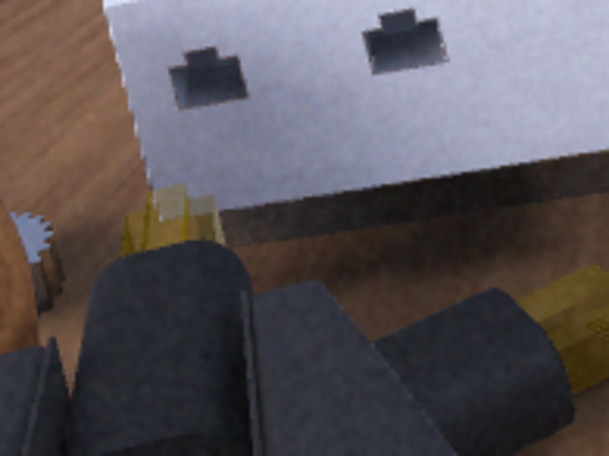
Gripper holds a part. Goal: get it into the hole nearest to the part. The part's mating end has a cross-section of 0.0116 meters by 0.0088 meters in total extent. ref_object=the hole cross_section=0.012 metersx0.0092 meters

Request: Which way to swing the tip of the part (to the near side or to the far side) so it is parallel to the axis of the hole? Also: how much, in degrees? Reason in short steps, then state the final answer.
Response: Tip at (175, 227)
30 mm back along its center line: (168, 407)
If it were straight, that would be at (121, 415)
The difference has a component of 22.9 px to the near side
At about 9.7 px/mm, that's 22.9 / 9.7 = 2.4 mm
Its tail end leans asin(2.4 / 30) = 5° that way, so its tip points to the far side
So: 5 degrees to the near side

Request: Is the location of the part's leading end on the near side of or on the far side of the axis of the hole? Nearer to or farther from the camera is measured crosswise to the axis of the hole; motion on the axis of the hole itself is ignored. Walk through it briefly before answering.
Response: Tip at (175, 227), hole at (208, 82)
Gap along the axis ≈ 37.9 mm
Pushed straight in, it lands at (214, 94)
Its miss has a component of 8.6 px to the far side
Scale that way ≈ 5.61 px/mm
Offset = 8.6 / 5.61 = 1.5 mm
So: Far side

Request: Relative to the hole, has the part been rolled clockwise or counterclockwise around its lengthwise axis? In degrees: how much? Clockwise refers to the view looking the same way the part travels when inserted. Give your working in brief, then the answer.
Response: Across its tip, its midline runs from (132, 237) to (219, 217)
Matched to the hole, that would run from (132, 238) to (219, 216)
So it's rolled about 1° clockwise
So: 1 degree clockwise

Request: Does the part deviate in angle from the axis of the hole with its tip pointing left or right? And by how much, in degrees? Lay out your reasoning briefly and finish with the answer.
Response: Tip at (175, 227)
30 mm back along its center line: (168, 407)
If it were straight, that would be at (121, 415)
The difference has a component of 43.5 px right
At about 10.66 px/mm, that's 43.5 / 10.66 = 4.1 mm
Its tail end leans asin(4.1 / 30) = 8° that way, so its tip points left
So: 8 degrees left

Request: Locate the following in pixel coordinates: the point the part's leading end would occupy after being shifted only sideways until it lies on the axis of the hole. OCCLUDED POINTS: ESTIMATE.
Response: (167, 212)
